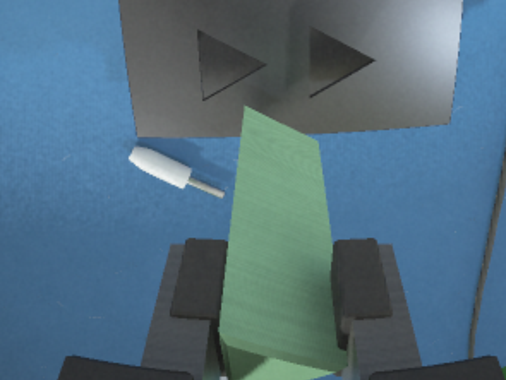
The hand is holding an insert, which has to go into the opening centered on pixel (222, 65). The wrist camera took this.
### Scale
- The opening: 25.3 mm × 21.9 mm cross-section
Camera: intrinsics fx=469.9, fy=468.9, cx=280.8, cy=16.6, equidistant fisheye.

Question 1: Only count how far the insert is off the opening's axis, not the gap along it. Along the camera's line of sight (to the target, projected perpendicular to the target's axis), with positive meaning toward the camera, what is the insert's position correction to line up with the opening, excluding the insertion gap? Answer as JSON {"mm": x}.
{"mm": 16.3}
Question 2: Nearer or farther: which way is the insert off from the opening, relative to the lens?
Farther
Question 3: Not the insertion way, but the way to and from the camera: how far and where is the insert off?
16.3 mm too far from the camera
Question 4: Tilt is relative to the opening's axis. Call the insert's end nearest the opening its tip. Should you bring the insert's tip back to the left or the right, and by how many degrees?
The left, 2°
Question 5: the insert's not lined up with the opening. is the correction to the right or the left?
to the left
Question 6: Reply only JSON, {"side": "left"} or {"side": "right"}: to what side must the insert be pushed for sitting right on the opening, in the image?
{"side": "left"}
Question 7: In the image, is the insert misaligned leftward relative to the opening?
No
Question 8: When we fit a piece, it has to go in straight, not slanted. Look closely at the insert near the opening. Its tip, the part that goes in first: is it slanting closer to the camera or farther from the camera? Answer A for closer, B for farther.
A
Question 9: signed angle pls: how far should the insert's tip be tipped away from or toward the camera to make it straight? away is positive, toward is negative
+3°
